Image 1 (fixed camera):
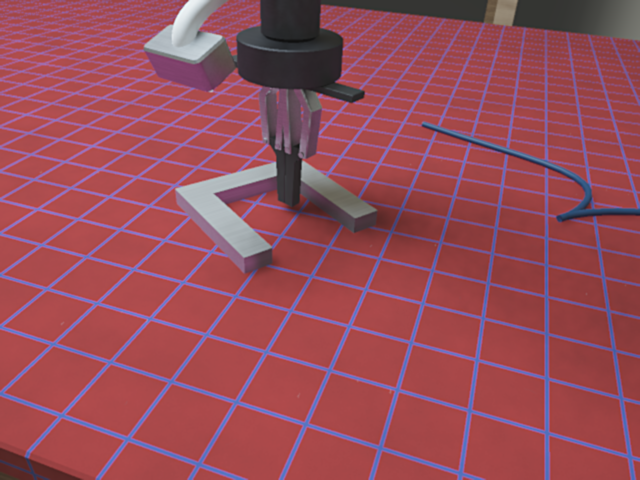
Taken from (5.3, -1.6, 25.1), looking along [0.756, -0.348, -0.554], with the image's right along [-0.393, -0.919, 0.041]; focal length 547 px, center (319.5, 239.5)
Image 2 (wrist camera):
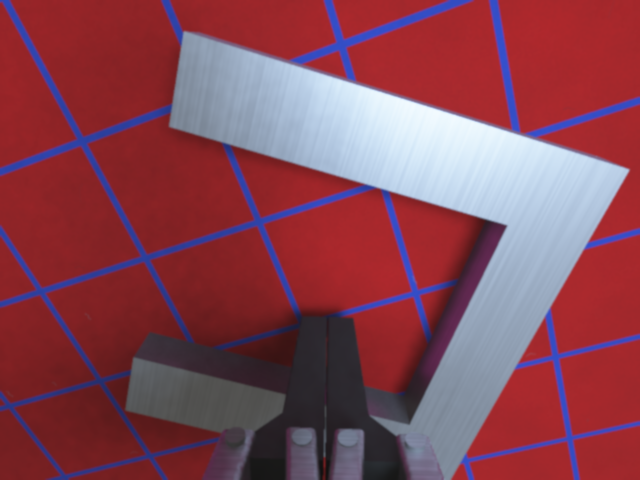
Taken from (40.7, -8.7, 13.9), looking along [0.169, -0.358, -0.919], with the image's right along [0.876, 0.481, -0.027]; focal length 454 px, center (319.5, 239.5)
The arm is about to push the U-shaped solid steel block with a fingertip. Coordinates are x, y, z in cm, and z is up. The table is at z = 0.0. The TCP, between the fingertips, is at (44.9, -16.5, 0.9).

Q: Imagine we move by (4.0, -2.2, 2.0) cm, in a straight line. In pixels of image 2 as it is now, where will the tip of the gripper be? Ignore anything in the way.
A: (399, 463)

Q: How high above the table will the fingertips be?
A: 2.9 cm

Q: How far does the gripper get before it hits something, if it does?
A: All the way

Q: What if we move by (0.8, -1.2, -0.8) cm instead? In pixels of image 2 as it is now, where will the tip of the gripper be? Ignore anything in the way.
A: (331, 351)

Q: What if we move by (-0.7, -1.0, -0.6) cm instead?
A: (296, 334)

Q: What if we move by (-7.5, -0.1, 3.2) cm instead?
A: (57, 280)

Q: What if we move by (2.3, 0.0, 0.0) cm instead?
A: (383, 357)
